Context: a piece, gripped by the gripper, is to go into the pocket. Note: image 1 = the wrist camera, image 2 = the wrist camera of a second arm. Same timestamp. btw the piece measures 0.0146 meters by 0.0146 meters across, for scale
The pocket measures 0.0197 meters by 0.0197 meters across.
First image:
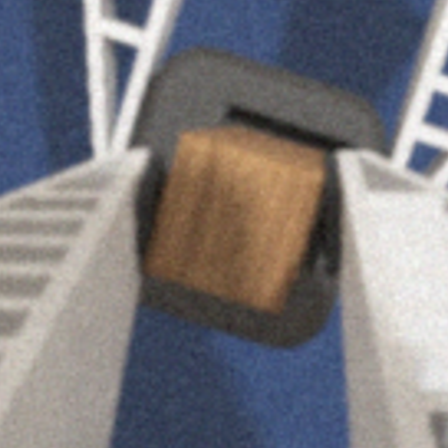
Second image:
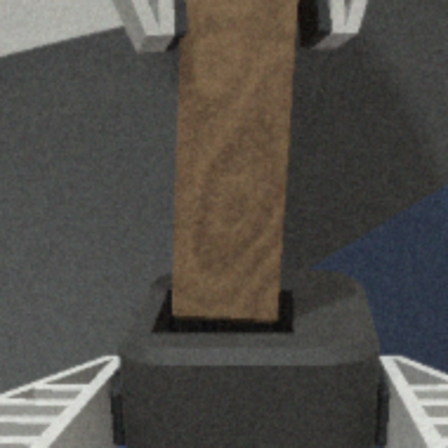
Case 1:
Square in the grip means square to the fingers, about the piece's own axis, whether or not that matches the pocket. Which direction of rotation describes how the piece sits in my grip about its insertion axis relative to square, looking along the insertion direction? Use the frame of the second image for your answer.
Clockwise
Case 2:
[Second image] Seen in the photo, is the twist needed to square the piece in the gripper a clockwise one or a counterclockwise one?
It's a counterclockwise twist.
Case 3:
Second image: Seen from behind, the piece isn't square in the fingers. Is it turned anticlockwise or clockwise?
clockwise
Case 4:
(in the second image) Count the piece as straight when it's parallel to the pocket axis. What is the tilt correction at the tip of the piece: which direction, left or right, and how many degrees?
Right, 3.6°
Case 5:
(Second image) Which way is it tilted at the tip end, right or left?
left
